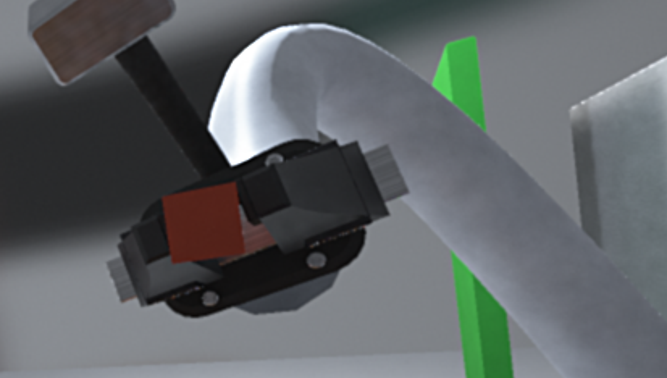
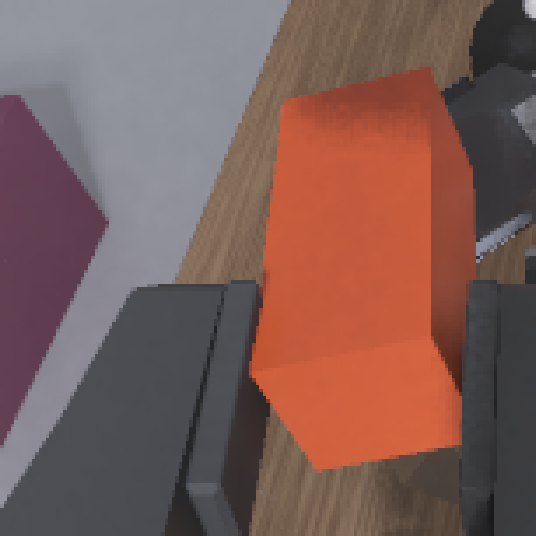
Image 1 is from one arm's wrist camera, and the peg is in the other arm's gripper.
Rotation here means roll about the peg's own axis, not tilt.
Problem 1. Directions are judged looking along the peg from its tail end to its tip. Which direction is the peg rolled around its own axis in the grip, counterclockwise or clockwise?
counterclockwise

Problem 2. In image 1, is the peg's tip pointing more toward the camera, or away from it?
toward
